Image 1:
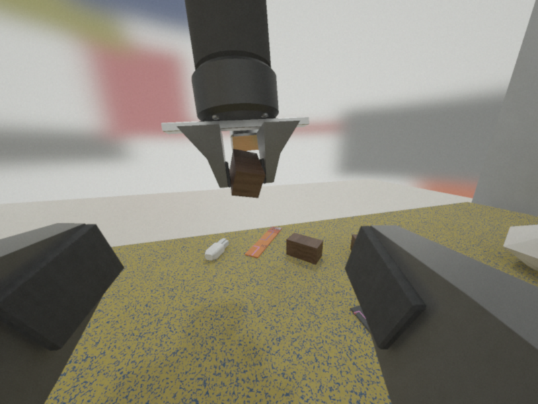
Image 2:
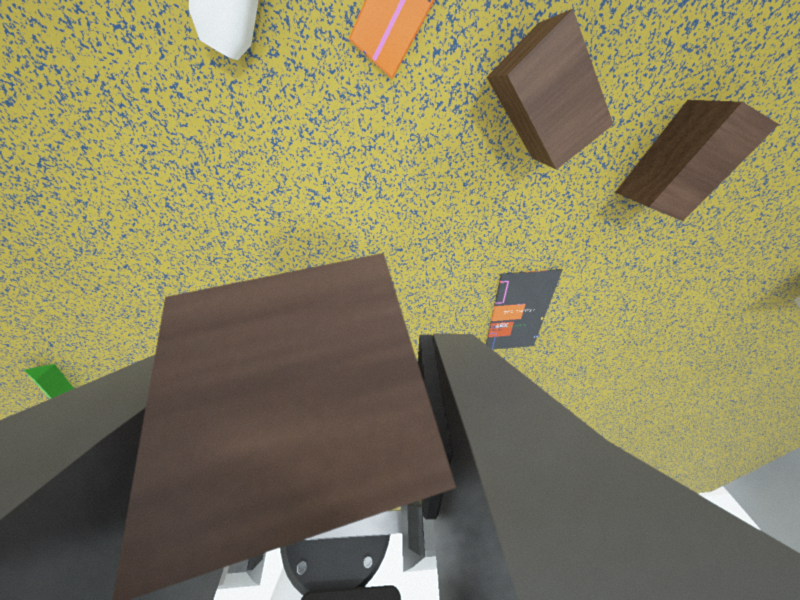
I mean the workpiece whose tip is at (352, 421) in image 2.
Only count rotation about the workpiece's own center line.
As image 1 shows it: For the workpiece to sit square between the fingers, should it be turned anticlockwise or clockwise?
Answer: Anticlockwise

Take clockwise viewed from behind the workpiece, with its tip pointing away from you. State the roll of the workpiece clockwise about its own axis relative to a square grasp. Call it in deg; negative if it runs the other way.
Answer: -15.3

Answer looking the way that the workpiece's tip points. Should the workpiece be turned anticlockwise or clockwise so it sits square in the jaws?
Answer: Clockwise

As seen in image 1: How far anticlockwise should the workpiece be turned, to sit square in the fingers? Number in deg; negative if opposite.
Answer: +15.3
